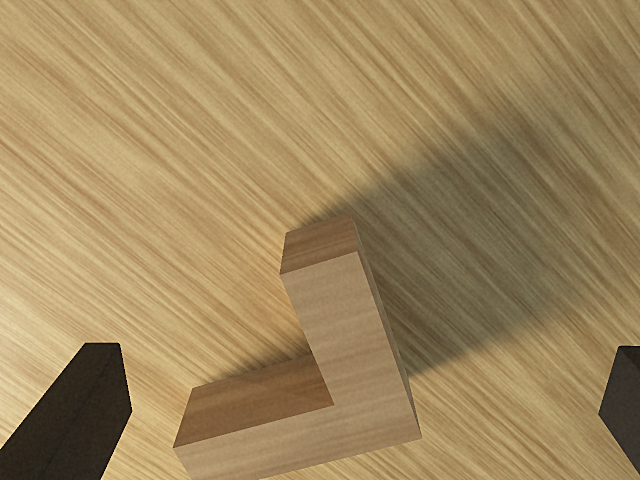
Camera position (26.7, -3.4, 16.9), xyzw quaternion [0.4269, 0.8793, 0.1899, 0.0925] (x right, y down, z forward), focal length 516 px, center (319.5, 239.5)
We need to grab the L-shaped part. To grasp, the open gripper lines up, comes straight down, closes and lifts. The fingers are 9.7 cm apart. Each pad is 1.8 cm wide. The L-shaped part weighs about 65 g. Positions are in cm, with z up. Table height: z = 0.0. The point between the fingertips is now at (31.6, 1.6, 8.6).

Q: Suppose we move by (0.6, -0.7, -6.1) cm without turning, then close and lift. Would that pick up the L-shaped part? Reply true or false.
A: true
